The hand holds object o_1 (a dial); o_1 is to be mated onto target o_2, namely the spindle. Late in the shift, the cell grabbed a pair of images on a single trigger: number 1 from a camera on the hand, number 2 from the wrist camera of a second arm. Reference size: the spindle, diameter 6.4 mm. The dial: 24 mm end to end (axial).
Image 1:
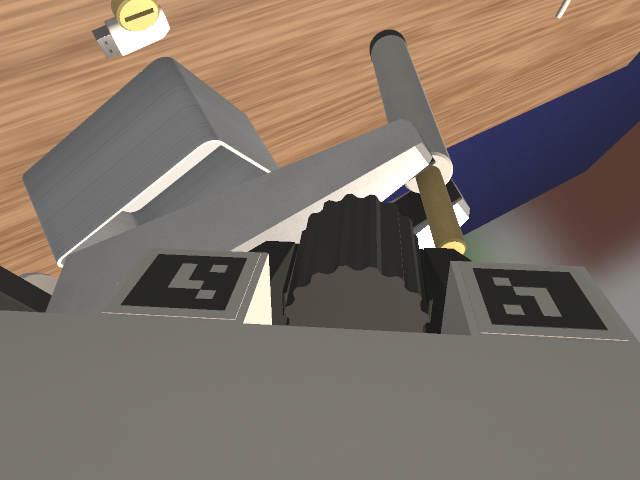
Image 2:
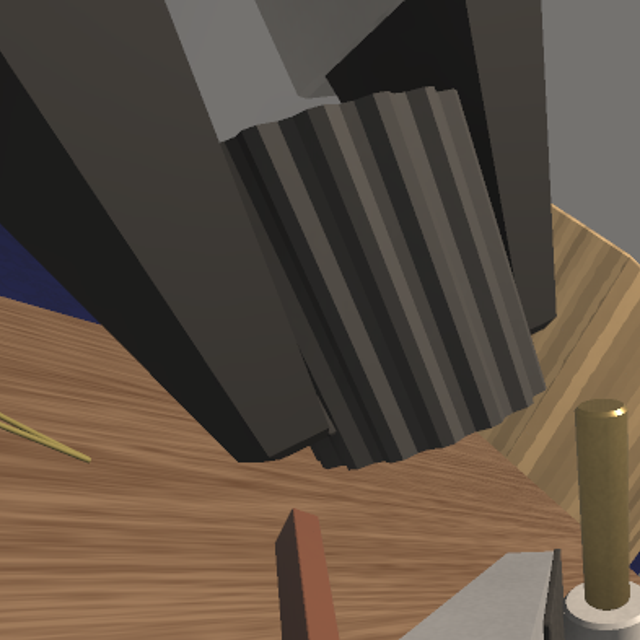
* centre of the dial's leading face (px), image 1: x=358, y=245
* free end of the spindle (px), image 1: x=452, y=250
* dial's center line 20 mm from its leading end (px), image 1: x=356, y=309
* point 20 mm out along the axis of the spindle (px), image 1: x=475, y=325
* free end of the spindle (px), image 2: x=601, y=405
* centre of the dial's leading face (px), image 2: x=433, y=418
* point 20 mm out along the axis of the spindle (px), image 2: x=594, y=211
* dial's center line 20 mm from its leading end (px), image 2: x=342, y=191
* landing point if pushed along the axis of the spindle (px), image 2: x=438, y=450
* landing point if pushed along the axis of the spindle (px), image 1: x=357, y=234
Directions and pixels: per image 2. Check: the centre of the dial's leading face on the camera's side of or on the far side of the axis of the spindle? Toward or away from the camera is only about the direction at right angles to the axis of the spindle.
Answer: camera's side
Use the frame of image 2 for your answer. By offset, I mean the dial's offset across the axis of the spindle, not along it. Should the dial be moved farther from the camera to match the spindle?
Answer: Yes
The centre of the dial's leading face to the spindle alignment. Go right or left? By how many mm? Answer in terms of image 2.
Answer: right, 18.1 mm
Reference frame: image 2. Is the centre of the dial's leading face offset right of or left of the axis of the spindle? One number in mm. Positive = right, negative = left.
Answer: -18.1
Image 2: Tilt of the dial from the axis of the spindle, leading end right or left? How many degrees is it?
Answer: right, 13 deg
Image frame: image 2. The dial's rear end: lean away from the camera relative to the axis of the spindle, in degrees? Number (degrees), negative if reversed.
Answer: 3
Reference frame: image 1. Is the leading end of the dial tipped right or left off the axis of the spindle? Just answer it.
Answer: right
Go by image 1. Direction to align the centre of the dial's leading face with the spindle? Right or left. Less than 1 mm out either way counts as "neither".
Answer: right
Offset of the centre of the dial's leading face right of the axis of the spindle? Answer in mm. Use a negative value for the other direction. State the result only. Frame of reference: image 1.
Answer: -18.4
